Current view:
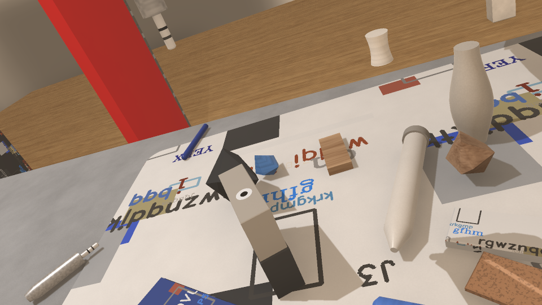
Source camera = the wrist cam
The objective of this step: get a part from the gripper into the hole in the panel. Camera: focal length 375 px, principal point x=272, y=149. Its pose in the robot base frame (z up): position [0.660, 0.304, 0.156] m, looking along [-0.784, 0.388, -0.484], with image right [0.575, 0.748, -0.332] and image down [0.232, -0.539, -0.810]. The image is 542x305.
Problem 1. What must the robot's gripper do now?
It's lined up and straight, so push it straight in.
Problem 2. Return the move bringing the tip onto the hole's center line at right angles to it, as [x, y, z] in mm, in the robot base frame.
[-0.1, 0.1, 0.0]
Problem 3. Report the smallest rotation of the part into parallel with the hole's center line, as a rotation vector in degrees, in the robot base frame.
[0, 0, 0]
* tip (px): x=172, y=48
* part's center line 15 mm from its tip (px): x=154, y=10
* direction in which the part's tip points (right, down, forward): [0.33, 0.81, 0.49]
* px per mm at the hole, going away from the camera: 1.1
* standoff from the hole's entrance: 76.0 mm
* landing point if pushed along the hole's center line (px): x=243, y=194
